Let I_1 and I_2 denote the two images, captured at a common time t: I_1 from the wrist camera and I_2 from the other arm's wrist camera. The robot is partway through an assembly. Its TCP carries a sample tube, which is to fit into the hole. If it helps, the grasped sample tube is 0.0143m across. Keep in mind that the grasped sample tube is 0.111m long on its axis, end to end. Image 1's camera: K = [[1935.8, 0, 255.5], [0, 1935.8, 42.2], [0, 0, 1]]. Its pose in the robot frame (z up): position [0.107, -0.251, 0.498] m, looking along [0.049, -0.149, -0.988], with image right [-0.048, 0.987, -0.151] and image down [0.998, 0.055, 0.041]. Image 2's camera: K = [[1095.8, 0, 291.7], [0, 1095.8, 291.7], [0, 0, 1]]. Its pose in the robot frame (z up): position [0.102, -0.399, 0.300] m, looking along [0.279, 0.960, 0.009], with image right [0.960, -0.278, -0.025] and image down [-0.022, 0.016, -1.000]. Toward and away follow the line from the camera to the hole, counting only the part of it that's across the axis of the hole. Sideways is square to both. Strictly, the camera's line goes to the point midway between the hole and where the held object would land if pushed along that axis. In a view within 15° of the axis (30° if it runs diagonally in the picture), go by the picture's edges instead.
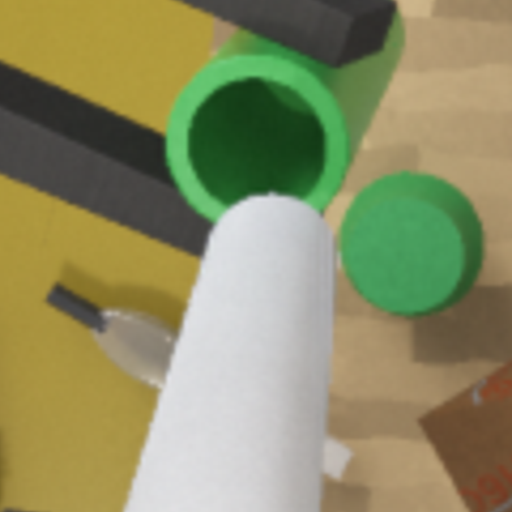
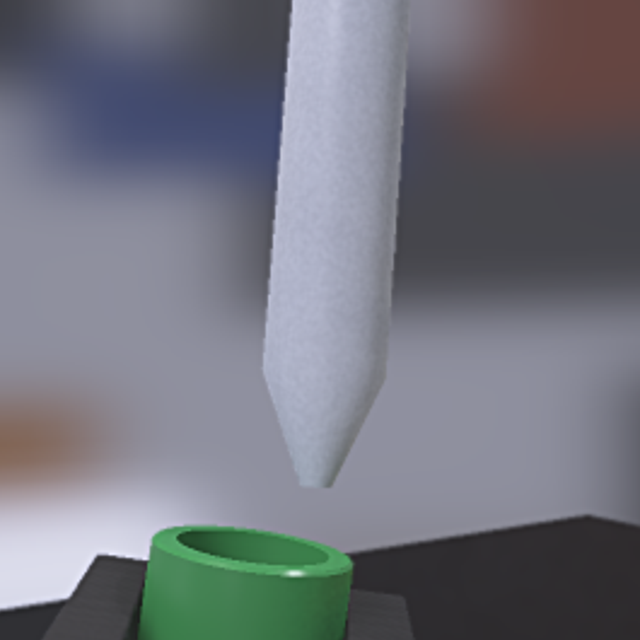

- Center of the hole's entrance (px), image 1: [256, 146]
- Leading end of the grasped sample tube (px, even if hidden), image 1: [278, 226]
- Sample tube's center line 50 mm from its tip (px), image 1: [249, 379]
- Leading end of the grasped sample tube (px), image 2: [315, 486]
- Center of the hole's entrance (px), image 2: [253, 546]
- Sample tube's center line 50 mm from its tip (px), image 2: [347, 64]
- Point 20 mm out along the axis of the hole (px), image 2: [278, 363]
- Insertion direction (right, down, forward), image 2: [-0.14, 0.99, -0.04]
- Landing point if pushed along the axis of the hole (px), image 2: [308, 544]
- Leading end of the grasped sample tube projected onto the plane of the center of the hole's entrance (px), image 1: [287, 210]

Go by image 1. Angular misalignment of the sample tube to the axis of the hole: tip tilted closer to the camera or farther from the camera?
Farther

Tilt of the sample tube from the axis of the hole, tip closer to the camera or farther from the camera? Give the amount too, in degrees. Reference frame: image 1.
Farther, 4°

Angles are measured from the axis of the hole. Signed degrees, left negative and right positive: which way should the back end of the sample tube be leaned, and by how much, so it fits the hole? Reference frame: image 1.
-5°

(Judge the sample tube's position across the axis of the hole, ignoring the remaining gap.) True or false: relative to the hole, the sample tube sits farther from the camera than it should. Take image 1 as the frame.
True

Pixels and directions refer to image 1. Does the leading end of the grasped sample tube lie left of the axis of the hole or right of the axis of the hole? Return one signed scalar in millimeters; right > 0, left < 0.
7.0

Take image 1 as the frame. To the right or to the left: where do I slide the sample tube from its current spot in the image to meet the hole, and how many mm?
To the left, 7.0 mm
